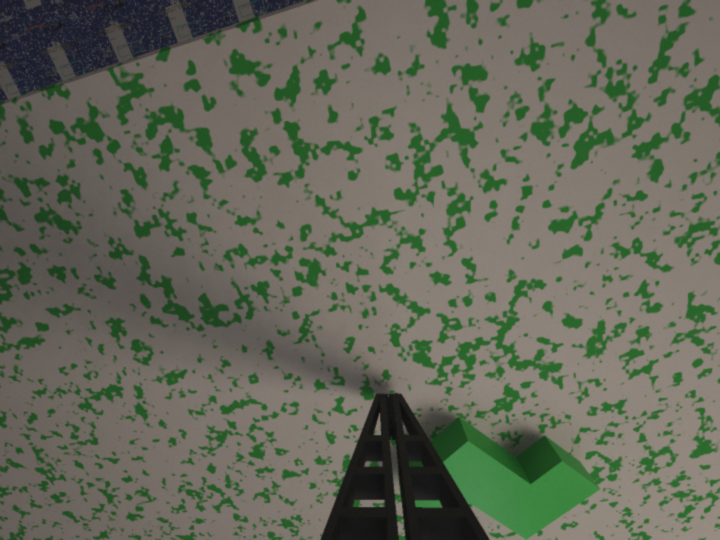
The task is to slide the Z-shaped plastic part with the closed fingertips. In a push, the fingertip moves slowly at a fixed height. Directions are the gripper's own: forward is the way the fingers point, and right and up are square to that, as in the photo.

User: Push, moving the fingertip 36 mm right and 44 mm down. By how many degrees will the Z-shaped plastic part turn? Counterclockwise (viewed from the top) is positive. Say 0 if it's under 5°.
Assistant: 10

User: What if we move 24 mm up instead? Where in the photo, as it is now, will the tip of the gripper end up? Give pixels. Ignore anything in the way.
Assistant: (388, 357)

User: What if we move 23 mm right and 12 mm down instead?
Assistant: (435, 419)

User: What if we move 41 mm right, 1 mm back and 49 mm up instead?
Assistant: (486, 305)
